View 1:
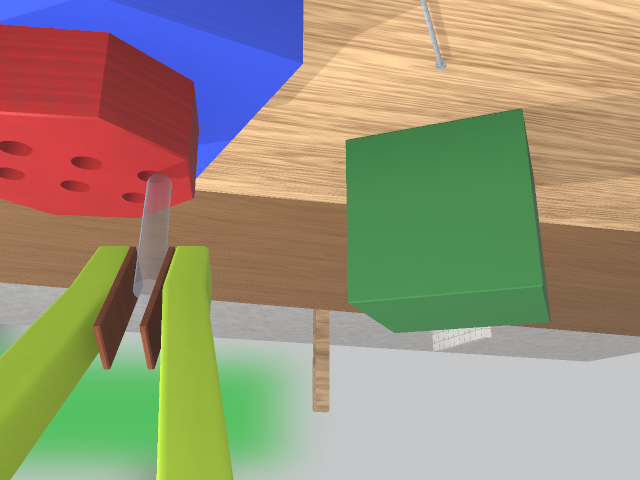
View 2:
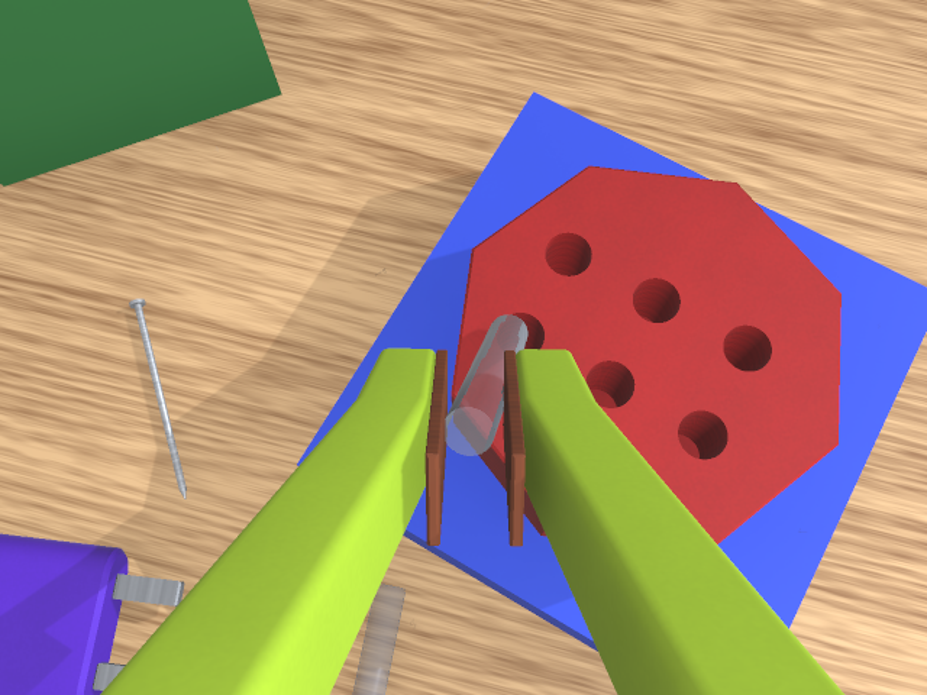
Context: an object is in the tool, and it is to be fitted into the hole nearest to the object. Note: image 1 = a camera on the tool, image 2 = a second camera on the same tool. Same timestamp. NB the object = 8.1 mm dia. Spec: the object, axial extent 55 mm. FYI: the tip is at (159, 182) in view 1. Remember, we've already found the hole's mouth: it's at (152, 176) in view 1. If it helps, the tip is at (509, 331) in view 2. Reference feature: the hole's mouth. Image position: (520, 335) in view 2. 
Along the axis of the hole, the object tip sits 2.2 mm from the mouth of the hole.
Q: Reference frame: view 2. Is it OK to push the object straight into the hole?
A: Not yet. Tilt the object's tail end 4 degrees to the right and 35 degrees away from the viewer, pivoting on its tip. Move the object 3 mm to the right. Then guide it straight in.
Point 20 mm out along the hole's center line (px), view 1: (147, 232)
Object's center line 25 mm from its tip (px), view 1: (155, 225)
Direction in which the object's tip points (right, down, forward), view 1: [-0.15, -0.60, 0.79]
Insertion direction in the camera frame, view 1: [0.00, -0.95, 0.32]
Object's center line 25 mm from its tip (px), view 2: (493, 369)
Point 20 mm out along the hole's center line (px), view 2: (525, 304)
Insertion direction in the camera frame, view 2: [0.01, 0.29, 0.96]
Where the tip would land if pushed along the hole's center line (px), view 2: (508, 335)
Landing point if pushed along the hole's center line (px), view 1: (160, 177)
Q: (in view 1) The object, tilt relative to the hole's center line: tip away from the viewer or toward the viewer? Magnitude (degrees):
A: 35 degrees away
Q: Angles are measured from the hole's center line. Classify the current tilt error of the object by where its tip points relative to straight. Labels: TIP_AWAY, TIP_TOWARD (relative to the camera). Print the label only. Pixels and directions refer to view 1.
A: TIP_AWAY
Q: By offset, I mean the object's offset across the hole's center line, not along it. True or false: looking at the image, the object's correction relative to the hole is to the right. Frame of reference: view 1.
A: False
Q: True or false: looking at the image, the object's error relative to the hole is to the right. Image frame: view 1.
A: True
